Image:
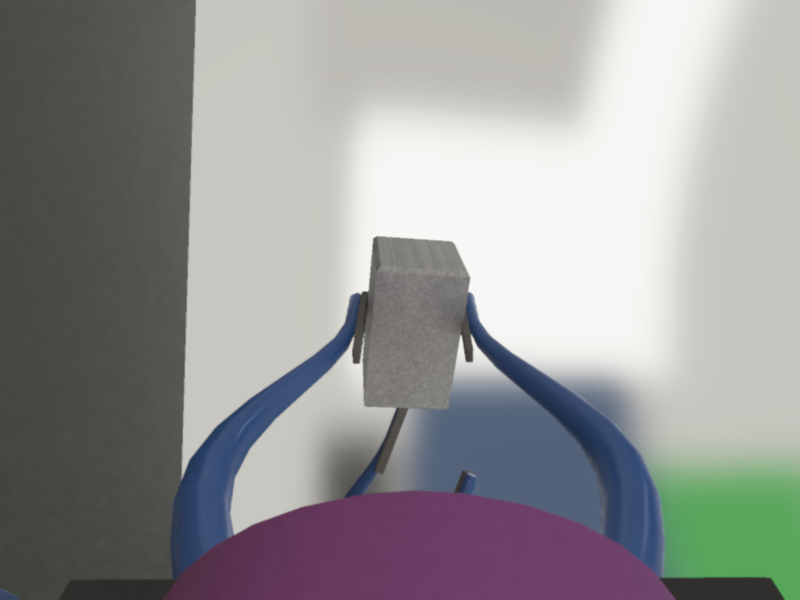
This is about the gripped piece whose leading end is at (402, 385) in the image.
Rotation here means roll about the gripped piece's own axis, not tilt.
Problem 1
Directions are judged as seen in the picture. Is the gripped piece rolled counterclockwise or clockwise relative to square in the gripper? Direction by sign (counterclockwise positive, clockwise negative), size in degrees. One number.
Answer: +5
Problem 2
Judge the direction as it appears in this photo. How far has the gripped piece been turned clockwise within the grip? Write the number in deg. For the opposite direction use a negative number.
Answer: -5
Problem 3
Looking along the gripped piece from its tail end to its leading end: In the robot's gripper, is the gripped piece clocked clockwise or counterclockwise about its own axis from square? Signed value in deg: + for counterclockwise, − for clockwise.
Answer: +5
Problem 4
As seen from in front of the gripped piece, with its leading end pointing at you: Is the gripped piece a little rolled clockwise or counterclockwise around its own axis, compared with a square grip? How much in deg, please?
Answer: Clockwise, 5°
